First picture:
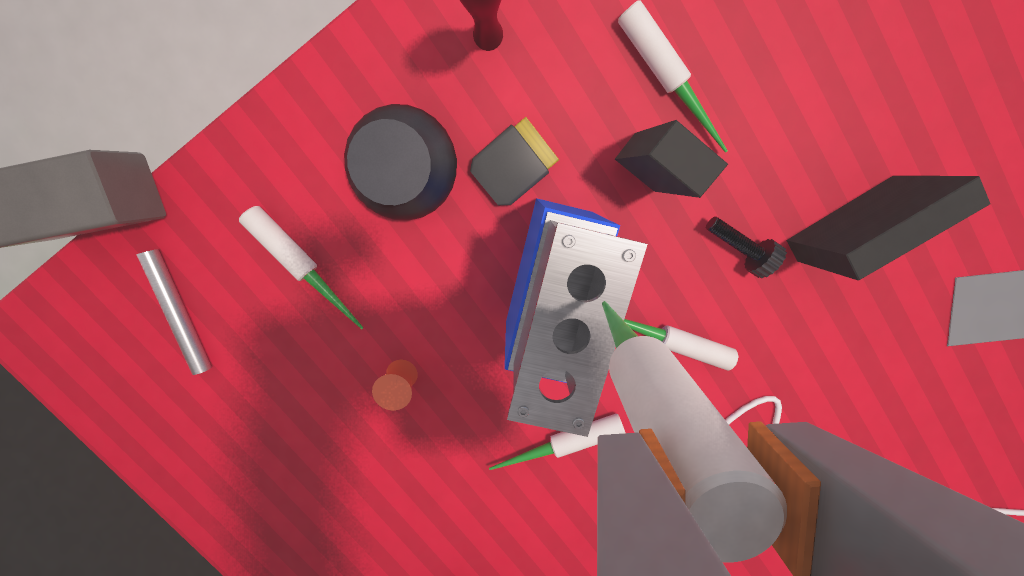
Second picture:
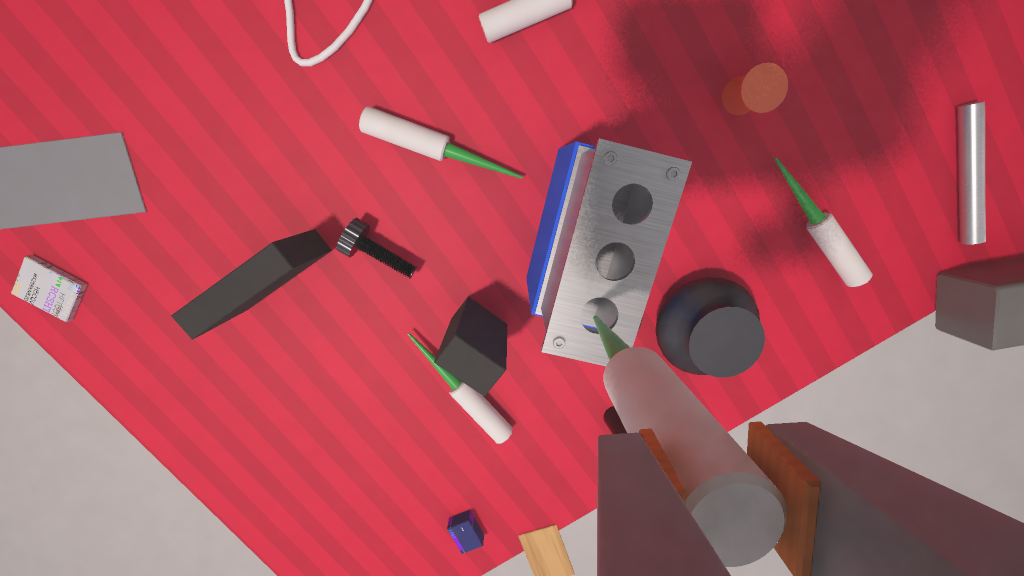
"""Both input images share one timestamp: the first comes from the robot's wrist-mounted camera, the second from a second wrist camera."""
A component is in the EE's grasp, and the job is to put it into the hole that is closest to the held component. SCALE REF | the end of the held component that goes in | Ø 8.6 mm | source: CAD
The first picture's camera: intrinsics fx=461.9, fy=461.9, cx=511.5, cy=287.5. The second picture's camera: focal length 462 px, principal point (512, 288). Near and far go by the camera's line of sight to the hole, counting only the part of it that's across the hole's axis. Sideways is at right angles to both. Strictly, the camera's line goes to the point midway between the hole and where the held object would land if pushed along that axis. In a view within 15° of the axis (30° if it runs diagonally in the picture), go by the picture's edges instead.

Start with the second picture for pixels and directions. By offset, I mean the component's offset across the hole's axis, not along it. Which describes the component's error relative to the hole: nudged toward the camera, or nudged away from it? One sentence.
It's nudged toward the camera.
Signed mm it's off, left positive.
1.6 mm
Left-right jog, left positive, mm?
-1.6 mm
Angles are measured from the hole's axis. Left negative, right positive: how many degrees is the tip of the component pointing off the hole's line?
-2°
